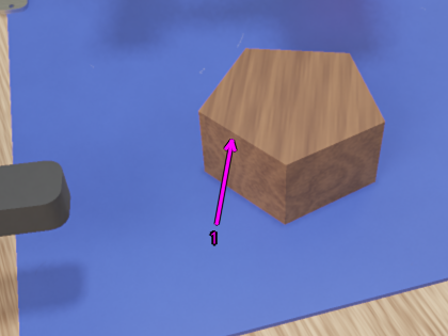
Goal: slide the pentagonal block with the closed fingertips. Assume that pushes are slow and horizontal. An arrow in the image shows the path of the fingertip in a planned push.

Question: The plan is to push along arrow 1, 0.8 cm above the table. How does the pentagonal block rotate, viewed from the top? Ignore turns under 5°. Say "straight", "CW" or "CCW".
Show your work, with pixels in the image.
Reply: The push goes from (216, 223) to (231, 140).
In the image, it goes mostly up.
The center of mass is at (291, 128). Projected to the push's height, it's at (291, 146).
The push's line passes left of the center of mass.
Pushing up, left of the center of mass, turns it clockwise.
Answer: CW
